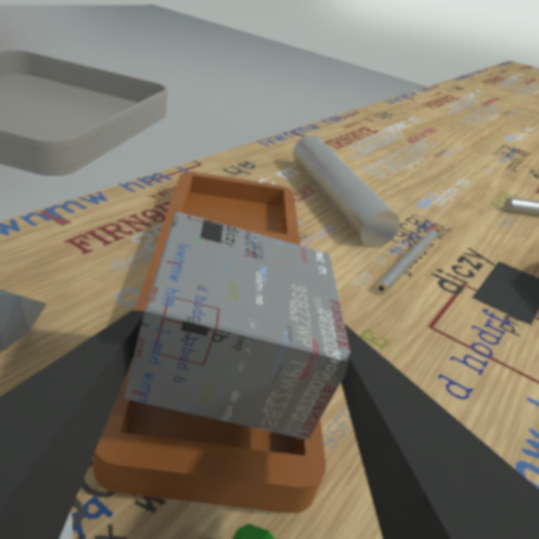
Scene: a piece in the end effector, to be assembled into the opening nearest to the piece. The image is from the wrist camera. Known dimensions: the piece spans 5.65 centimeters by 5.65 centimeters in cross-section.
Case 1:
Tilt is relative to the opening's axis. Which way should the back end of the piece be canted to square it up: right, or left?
It should be canted left.
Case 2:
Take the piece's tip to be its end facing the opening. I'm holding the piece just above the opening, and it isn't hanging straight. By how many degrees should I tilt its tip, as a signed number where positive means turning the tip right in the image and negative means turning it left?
8°
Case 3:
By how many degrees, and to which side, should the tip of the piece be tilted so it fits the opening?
8° to the right
